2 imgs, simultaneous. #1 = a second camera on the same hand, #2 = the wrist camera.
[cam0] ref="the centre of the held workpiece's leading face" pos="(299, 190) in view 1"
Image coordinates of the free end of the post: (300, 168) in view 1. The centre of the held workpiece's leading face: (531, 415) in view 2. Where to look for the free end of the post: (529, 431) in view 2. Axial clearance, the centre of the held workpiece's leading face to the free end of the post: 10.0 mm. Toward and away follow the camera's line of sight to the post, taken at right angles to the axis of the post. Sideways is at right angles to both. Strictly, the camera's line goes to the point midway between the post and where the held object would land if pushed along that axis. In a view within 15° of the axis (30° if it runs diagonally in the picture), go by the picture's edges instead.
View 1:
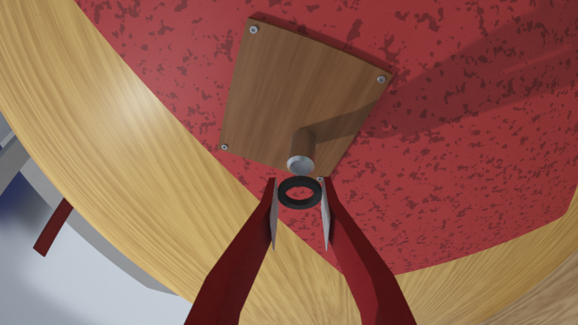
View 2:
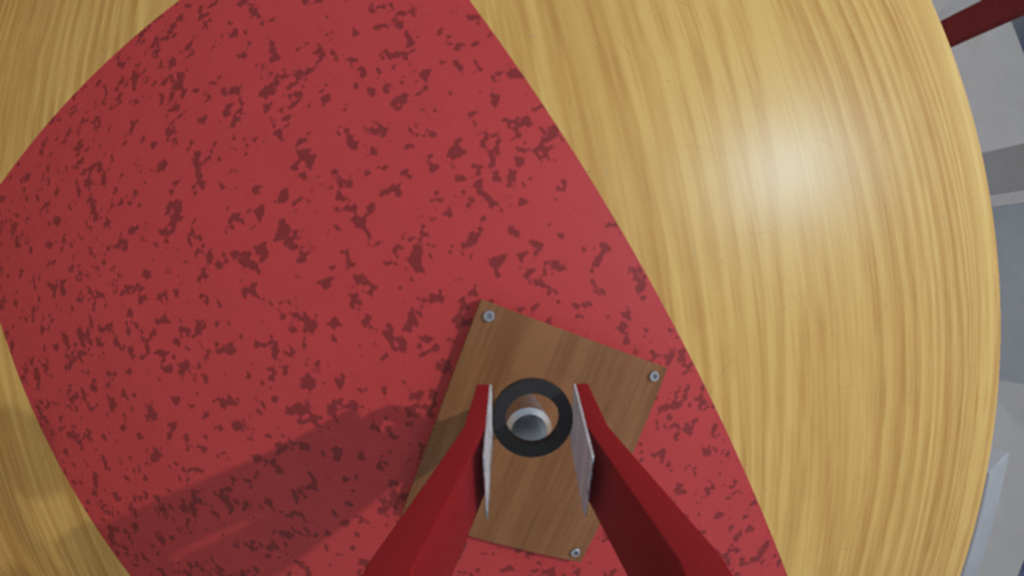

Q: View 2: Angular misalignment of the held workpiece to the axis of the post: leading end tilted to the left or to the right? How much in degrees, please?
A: 6° right
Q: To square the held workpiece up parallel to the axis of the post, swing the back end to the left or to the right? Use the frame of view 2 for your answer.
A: Right
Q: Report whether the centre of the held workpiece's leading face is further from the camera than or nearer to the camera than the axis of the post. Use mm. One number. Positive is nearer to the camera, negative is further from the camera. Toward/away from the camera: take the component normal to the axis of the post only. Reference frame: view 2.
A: +8.5
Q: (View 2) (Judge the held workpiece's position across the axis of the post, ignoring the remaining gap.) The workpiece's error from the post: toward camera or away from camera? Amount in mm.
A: Toward camera, 8.5 mm.
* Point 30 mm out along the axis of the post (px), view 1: (294, 207)
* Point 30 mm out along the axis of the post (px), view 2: (543, 462)
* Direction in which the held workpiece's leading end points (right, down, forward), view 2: [0.00, -0.01, 1.00]
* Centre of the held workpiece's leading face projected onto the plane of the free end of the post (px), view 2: (527, 407)
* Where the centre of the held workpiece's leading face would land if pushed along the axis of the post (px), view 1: (301, 178)
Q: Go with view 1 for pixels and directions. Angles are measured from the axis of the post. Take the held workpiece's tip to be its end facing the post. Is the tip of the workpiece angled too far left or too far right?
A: Too far left
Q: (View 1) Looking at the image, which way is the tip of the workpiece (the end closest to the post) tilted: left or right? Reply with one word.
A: left
